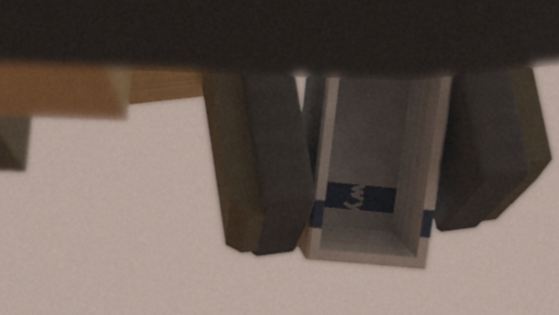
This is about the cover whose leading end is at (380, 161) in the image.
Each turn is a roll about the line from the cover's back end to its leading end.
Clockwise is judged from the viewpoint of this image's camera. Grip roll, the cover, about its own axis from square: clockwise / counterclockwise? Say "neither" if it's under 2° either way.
clockwise
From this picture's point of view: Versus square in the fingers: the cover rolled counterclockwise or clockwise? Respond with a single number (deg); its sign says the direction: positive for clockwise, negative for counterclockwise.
12
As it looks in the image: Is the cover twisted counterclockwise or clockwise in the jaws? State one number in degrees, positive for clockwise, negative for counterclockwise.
12
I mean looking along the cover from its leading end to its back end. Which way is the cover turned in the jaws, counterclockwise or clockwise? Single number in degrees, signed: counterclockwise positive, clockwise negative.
-12
